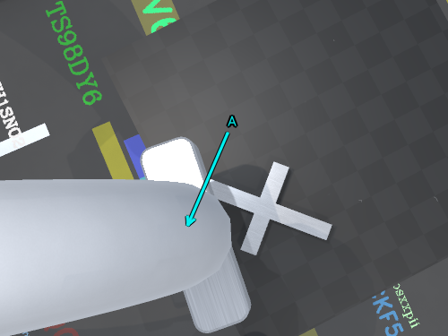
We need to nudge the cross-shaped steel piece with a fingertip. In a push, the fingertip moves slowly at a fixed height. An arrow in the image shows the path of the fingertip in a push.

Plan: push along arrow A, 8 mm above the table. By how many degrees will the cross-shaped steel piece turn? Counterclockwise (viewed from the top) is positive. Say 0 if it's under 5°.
35
